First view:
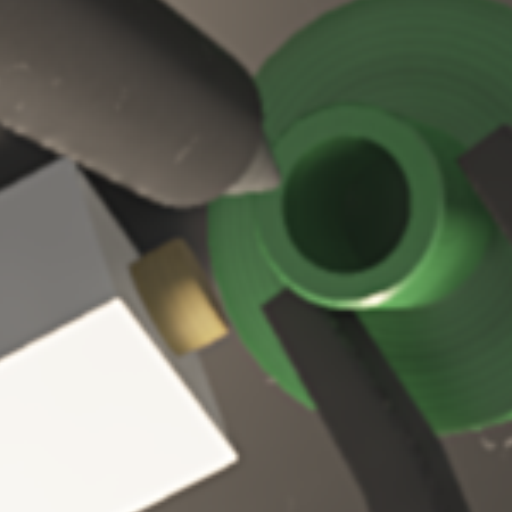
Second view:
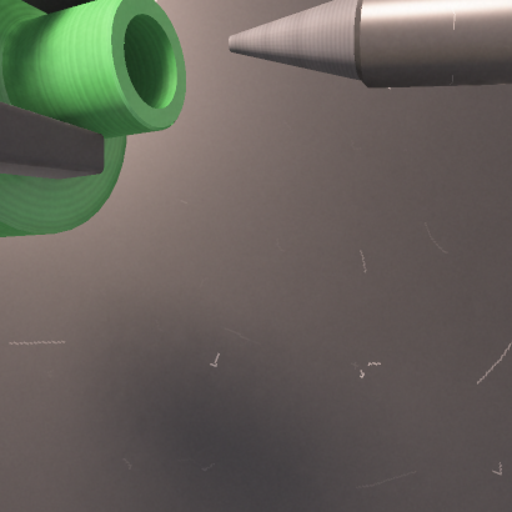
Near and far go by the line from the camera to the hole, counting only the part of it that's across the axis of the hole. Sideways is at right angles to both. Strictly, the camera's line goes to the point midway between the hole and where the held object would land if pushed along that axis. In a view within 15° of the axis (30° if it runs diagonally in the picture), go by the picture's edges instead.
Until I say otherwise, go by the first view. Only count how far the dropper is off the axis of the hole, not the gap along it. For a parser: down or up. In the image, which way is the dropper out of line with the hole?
up
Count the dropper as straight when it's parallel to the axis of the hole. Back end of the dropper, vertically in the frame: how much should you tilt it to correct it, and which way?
8°, down
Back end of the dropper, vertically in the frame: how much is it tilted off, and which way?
8°, up
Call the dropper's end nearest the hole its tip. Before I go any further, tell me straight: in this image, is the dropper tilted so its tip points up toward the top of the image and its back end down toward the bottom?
No
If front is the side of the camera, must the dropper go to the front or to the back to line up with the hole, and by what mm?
To the front, 4.0 mm.
